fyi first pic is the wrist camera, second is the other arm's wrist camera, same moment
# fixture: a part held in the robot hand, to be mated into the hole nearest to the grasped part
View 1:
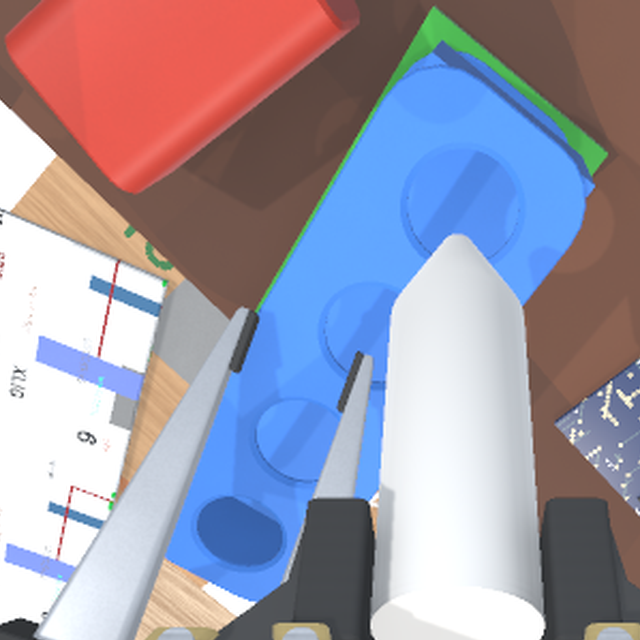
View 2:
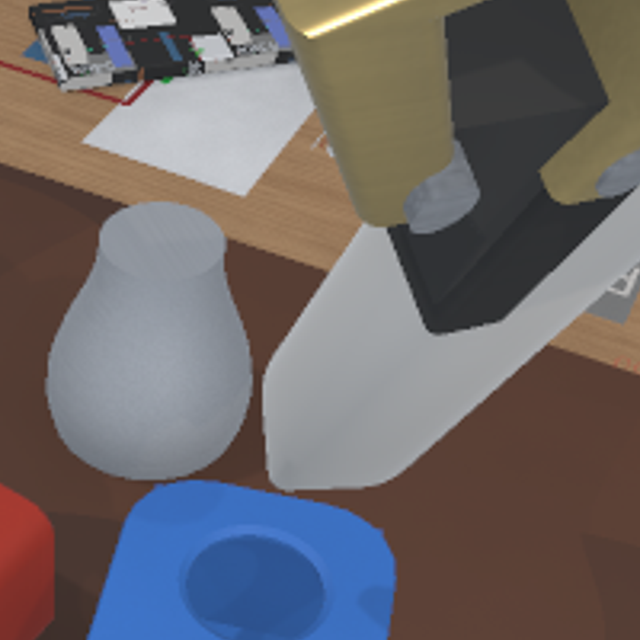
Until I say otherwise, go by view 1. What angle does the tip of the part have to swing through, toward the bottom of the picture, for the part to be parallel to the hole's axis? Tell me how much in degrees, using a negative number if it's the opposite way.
21

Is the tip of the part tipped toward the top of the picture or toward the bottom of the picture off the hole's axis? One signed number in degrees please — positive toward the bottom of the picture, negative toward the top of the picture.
-21

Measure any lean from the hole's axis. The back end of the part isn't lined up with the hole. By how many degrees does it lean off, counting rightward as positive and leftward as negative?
+2°

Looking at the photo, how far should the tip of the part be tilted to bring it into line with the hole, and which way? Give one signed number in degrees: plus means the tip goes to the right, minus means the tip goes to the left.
2°

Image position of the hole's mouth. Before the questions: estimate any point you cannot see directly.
(462, 210)

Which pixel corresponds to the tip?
(457, 247)

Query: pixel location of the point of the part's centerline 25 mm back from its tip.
(457, 334)

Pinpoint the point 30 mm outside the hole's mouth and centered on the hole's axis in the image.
(457, 247)

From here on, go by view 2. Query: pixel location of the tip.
(286, 472)

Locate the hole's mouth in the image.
(256, 584)

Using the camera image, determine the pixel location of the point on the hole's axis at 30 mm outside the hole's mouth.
(287, 465)

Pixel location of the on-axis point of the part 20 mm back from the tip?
(339, 412)

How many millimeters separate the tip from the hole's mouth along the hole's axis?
28.7 mm

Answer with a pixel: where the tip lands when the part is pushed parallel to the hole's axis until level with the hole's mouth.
(256, 585)

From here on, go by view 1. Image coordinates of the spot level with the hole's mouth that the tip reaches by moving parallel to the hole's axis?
(462, 211)
